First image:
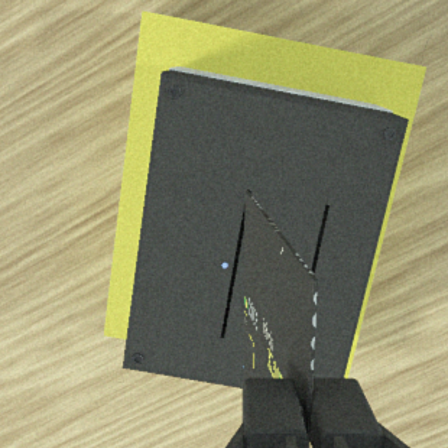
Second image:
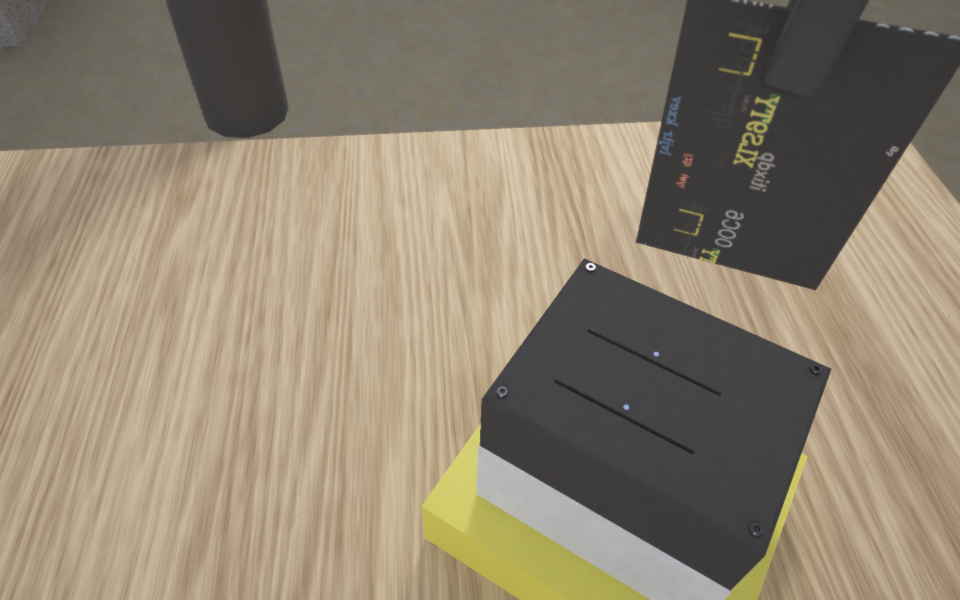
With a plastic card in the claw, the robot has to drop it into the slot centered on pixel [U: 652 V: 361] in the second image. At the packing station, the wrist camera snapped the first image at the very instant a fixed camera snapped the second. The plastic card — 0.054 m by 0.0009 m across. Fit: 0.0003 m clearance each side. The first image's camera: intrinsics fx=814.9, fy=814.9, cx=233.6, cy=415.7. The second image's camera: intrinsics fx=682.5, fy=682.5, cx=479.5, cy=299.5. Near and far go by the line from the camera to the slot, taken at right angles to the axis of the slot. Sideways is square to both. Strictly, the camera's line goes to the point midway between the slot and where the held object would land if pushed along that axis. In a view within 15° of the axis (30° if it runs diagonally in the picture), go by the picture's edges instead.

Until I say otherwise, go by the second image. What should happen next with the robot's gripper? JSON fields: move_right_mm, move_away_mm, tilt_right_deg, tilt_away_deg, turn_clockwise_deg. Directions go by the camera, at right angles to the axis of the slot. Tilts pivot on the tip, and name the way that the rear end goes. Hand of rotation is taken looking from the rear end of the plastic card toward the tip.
{"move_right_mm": -9.5, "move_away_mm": 2.8, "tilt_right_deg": 1, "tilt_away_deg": 8, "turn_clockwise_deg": 10}
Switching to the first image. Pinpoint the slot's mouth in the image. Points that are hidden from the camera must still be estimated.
[235, 267]
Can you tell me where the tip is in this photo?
[245, 287]
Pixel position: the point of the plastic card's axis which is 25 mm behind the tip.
[259, 315]
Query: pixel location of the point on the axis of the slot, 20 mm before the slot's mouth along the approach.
[234, 281]
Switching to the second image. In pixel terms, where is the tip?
[722, 265]
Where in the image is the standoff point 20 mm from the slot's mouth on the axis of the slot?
[664, 329]
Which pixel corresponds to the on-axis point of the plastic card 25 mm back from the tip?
[744, 212]
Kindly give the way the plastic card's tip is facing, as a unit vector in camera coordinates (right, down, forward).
[0.06, 0.54, 0.84]
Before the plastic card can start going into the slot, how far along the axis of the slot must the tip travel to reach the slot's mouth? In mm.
62.1 mm
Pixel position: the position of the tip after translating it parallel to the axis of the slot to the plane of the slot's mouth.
[674, 376]
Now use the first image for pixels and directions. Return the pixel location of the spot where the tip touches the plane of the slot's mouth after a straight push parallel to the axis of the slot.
[245, 241]
